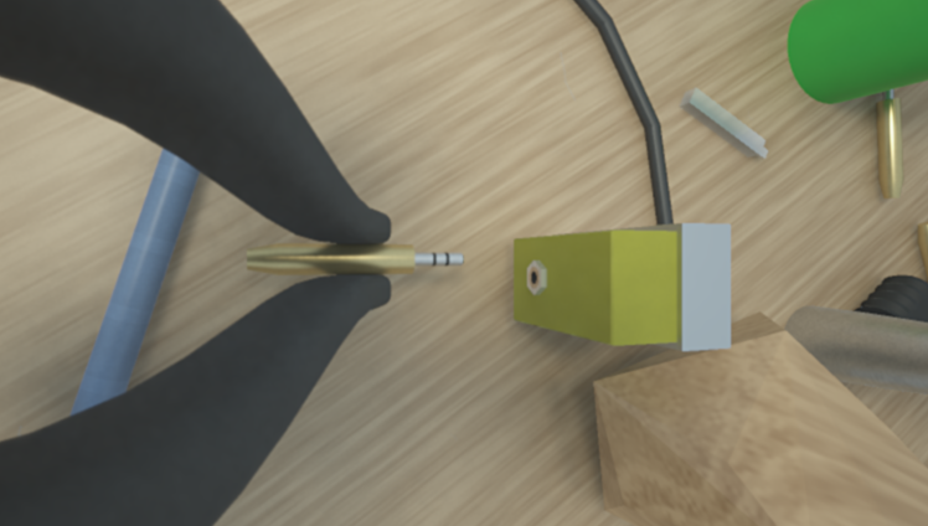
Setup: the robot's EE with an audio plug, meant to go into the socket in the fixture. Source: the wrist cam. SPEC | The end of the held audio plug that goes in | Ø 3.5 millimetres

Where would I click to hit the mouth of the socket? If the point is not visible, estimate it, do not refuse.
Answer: (533,277)

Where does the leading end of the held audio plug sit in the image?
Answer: (462,259)

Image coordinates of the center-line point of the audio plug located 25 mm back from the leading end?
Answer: (368,259)

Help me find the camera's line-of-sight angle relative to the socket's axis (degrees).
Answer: 62 degrees

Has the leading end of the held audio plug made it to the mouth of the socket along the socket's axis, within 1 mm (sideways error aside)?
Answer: No

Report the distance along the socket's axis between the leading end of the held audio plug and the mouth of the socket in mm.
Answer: 21 mm

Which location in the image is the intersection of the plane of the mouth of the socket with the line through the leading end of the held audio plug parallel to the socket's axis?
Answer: (534,259)

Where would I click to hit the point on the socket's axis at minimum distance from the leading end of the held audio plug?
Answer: (462,278)
